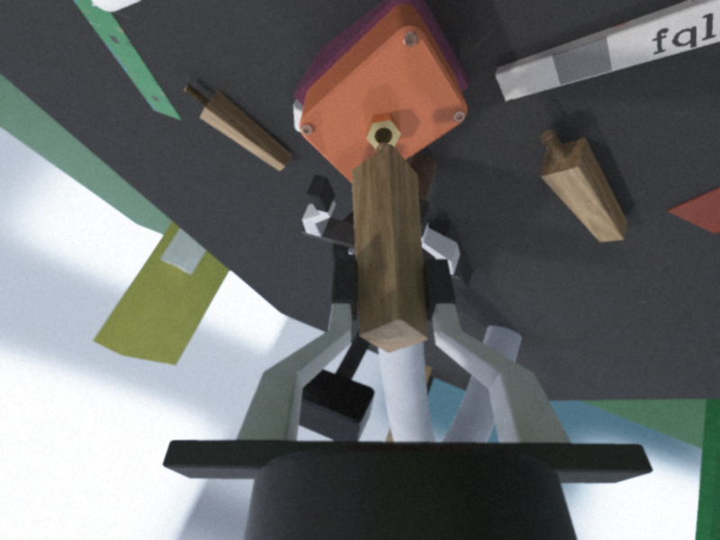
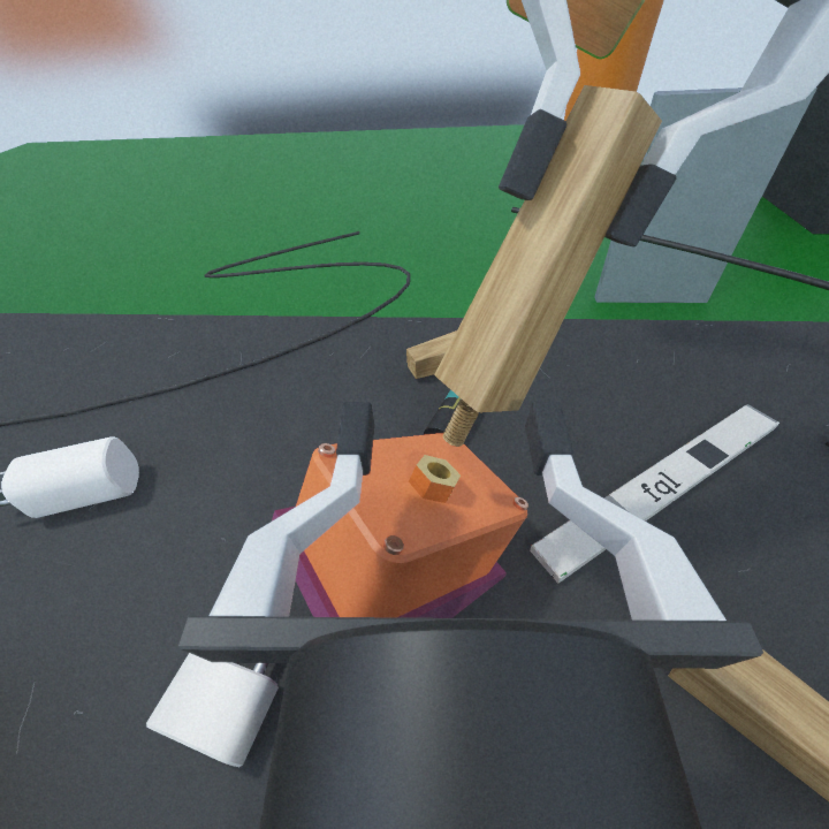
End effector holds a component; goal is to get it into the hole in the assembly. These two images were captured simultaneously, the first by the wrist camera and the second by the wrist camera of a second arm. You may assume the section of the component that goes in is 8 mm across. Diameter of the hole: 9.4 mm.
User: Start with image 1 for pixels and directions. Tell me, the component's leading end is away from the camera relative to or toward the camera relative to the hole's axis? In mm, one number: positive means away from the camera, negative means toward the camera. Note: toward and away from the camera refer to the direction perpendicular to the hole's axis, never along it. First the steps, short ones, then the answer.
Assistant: Image 1: tip at (383, 149), hole at (383, 136)
Image 2: tip at (452, 440), hole at (438, 470)
Let g be the gap along the axis, d the offset away from image 1's camera, and s the offset to the right in image 1
s ≈ -0.3 mm
In image 1 it looks 6.2 mm out along the axis: 0.5 g + 0.87 d = 6.2
In image 2 it looks 11.6 mm out along the axis: 0.85 g - 0.49 d + 0.2 s = 11.6
Solving: g = 13.4 mm, d = -0.6 mm
Answer: -0.6
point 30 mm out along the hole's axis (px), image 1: (385, 170)
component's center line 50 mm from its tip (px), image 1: (387, 218)
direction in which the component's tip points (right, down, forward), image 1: [0.01, -0.77, 0.63]
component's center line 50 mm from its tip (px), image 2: (518, 309)
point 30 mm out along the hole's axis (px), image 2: (473, 402)
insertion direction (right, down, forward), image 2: [-0.36, 0.82, 0.45]
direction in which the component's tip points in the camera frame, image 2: [-0.36, 0.82, 0.45]
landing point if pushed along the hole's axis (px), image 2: (437, 469)
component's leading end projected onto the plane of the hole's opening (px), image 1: (382, 135)
